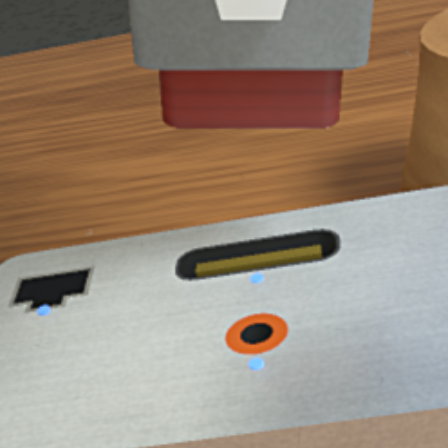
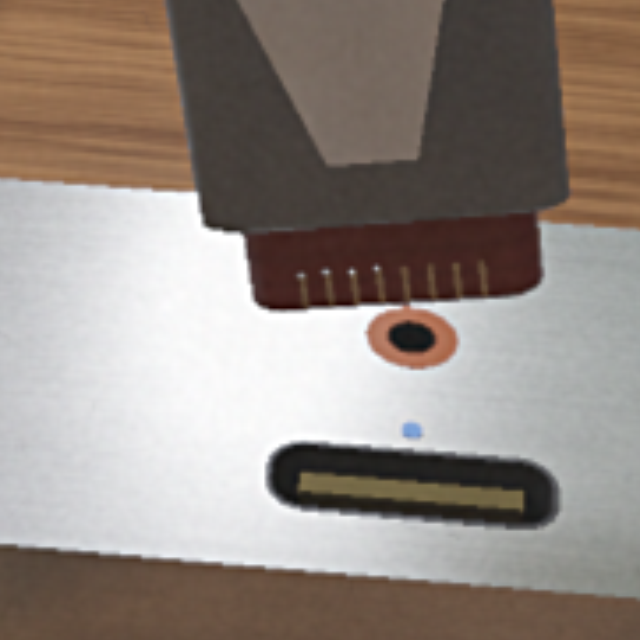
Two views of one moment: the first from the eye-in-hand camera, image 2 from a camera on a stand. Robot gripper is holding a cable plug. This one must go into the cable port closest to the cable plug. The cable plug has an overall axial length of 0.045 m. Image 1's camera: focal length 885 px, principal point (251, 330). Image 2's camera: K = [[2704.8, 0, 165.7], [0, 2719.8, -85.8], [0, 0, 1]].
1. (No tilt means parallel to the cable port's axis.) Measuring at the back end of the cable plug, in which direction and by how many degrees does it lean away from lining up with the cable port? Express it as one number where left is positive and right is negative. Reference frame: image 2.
+11.1°

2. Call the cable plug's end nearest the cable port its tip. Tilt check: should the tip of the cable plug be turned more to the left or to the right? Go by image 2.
left

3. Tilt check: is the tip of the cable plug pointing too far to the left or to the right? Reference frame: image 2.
right

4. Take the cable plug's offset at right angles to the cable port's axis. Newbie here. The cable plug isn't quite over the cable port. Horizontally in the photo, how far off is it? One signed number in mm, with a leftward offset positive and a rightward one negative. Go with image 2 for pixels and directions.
+3.4 mm

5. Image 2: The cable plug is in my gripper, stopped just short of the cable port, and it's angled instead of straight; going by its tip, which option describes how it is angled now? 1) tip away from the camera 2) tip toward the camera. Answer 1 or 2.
2

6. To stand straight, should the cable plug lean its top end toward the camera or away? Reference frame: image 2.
toward
